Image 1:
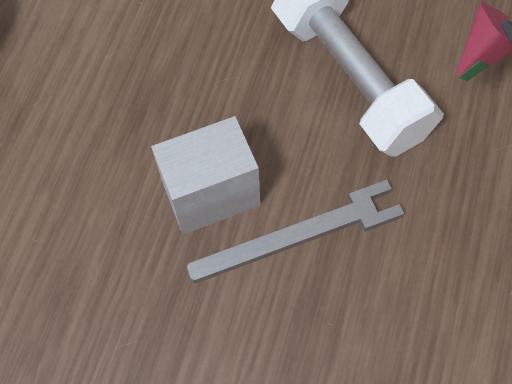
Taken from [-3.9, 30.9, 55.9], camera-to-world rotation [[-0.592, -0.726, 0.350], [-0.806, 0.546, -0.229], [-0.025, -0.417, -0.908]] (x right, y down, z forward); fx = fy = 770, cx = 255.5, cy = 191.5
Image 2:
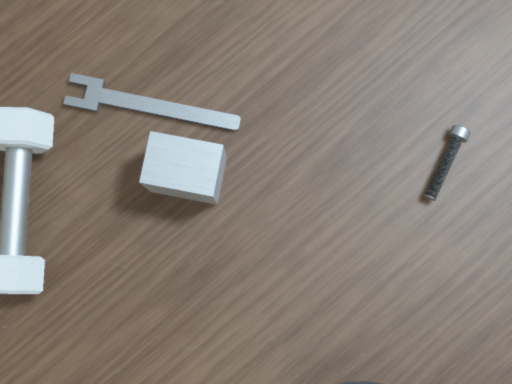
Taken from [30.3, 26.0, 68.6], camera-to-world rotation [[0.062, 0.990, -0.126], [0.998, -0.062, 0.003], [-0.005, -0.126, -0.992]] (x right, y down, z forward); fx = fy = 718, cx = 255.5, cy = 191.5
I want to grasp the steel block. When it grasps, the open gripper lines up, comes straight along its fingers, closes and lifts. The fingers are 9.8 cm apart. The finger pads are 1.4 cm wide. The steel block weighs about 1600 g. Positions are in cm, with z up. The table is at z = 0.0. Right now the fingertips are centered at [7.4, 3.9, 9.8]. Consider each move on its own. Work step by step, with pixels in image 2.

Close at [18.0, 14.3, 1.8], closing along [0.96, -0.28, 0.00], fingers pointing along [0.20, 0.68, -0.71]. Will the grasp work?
Open fingertips: [115, 210] and [140, 110]
Their height above the table: 1.8 cm
Way in: clear.
Between the pads: nothing. They close 2.7 cm to the side of it.
Answer: No

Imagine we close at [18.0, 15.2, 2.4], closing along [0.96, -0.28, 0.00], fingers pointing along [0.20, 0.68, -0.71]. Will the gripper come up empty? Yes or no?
Open fingertips: [123, 209] and [148, 108]
Their height above the table: 2.4 cm
Way in: clear.
Between the pads: nothing. They close 1.5 cm to the side of it.
Answer: Yes
